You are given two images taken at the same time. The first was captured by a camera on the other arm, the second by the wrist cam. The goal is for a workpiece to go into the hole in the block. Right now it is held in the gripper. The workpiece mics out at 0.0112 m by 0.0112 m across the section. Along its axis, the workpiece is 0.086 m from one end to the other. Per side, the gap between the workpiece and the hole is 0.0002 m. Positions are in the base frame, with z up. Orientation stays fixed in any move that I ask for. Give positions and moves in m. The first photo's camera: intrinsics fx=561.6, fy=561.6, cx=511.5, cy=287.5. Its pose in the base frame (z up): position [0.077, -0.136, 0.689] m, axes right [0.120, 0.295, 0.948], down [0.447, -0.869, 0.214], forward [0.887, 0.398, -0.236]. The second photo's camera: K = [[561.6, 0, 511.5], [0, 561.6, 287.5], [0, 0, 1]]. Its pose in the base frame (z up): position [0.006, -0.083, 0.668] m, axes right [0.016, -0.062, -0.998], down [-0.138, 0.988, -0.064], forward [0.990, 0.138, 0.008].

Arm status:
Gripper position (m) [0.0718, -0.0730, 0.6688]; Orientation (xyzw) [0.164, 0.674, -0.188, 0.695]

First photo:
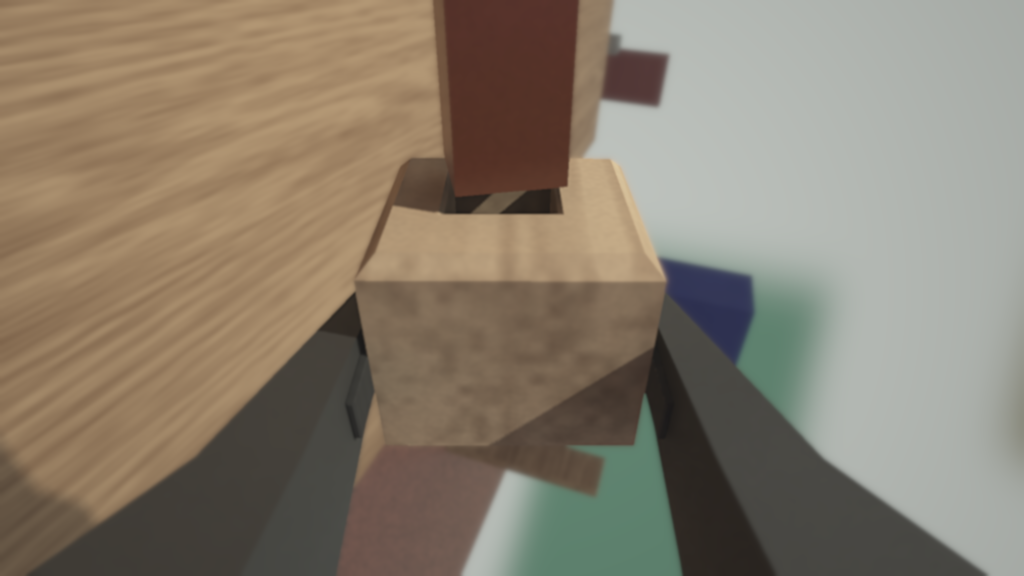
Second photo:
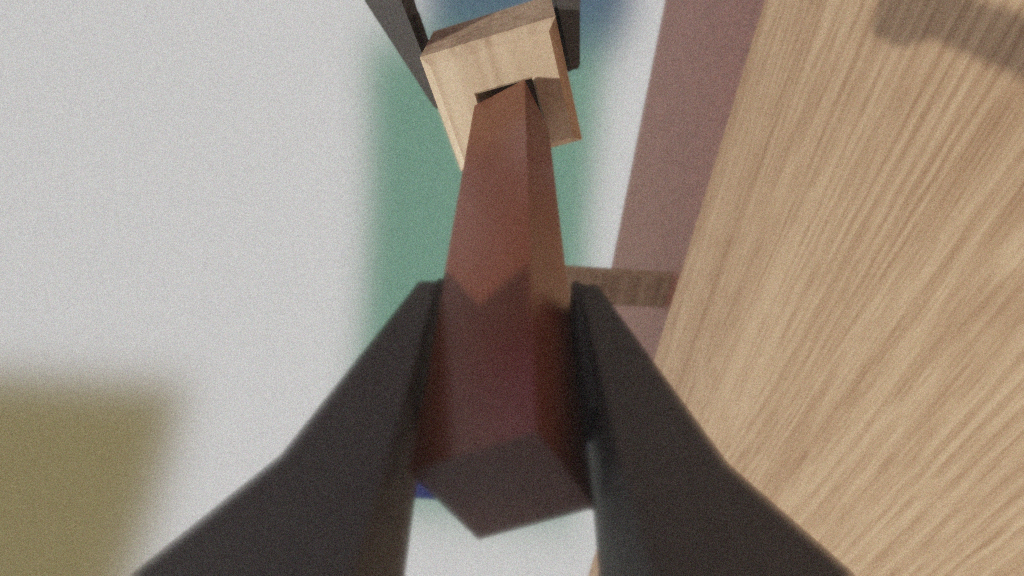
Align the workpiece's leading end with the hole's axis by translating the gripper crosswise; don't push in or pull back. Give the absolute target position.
[0.0718, -0.0729, 0.6688]
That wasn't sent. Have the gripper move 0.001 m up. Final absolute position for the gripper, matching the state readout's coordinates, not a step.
[0.0718, -0.0730, 0.6698]
